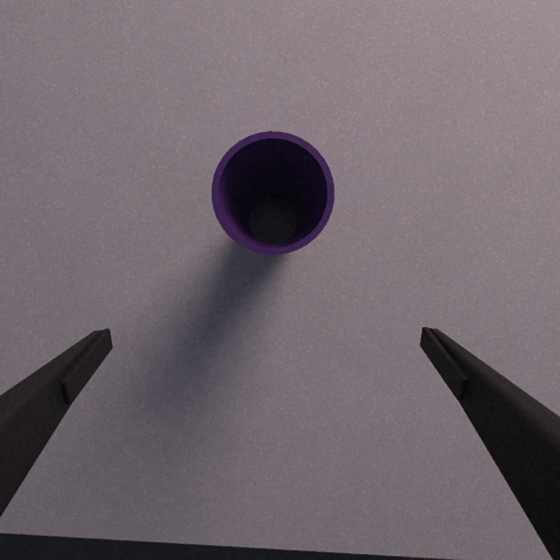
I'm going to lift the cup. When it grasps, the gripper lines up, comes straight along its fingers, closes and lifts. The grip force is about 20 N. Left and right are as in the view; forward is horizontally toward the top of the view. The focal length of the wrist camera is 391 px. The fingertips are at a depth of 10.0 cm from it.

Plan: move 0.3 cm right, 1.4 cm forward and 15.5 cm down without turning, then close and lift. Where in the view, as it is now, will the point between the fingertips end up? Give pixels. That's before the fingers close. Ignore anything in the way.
[275, 276]

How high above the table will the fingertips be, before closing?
4.9 cm

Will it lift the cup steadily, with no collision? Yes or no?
No
